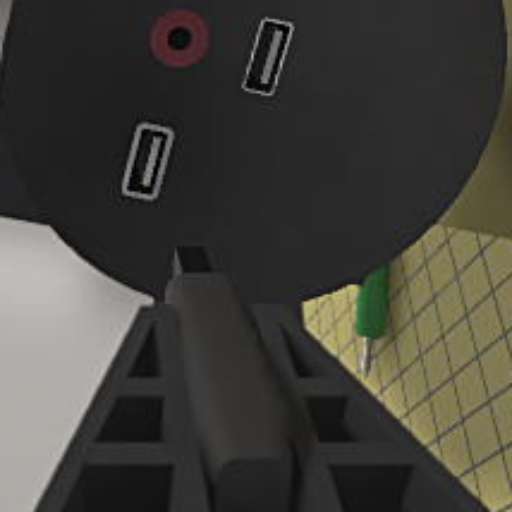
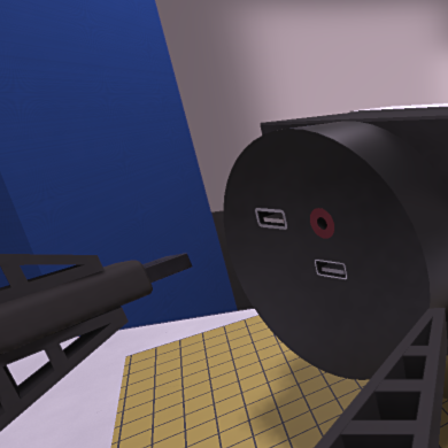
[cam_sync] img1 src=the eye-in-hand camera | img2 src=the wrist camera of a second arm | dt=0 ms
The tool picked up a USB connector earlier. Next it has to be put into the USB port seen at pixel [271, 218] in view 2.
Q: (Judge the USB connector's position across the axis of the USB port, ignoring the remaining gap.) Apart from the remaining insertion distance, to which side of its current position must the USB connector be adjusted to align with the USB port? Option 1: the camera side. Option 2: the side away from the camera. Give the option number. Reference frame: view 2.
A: 1
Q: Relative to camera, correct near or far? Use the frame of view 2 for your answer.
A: Near
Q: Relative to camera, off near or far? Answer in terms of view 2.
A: Far
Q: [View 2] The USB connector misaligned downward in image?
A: Yes
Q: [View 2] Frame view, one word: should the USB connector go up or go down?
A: up
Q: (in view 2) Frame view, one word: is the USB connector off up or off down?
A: down
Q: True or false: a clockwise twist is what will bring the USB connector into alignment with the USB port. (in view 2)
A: True
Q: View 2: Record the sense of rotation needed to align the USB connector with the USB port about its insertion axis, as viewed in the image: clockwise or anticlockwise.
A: clockwise
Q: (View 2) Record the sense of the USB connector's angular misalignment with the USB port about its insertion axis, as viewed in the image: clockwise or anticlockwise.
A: anticlockwise
